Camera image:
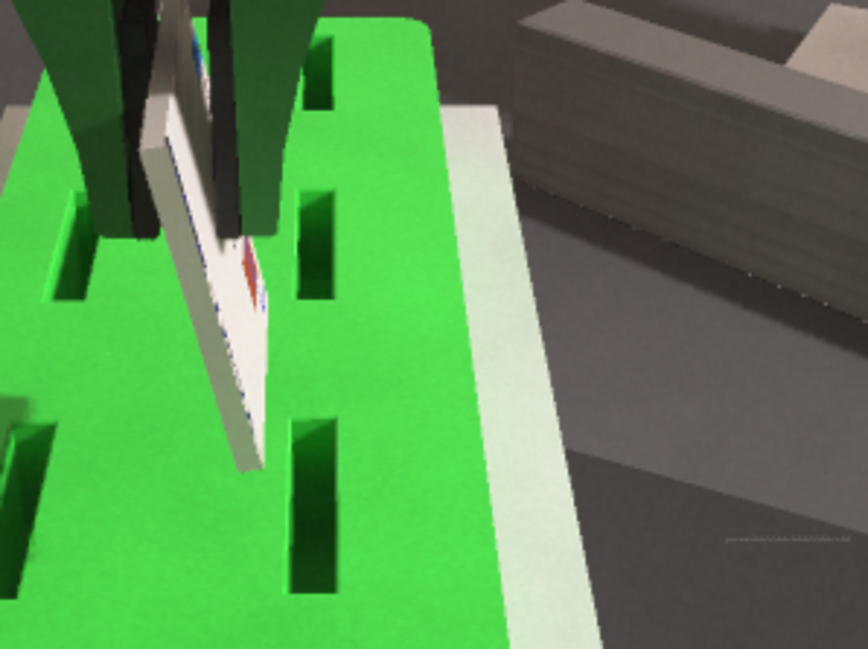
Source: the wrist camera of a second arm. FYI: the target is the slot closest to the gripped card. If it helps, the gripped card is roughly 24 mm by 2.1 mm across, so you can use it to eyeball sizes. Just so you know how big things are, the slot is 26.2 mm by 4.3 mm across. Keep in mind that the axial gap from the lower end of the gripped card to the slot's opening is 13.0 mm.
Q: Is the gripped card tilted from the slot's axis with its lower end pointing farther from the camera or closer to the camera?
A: farther

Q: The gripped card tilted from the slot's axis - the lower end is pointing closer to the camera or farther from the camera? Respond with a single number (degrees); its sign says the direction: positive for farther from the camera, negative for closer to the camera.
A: 4.6

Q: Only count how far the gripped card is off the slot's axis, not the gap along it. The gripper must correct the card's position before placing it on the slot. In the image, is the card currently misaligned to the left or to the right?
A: To the left

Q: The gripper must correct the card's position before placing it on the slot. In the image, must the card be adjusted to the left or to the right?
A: To the right

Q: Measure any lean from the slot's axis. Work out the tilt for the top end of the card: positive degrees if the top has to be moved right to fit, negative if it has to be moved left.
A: +10.8°

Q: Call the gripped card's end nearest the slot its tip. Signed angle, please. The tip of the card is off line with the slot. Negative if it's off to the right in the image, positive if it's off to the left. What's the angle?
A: -10.8°
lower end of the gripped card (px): (254, 382)
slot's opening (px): (312, 498)
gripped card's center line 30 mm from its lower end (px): (169, 88)
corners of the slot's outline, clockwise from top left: (291, 417), (335, 417), (336, 590), (286, 591)
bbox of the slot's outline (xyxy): [286, 417, 336, 591]
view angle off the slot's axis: 52.6°
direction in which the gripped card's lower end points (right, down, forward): [0.15, 0.79, 0.60]
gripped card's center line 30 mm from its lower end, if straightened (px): (242, 67)
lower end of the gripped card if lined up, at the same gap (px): (310, 381)
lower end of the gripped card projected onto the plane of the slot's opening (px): (258, 499)
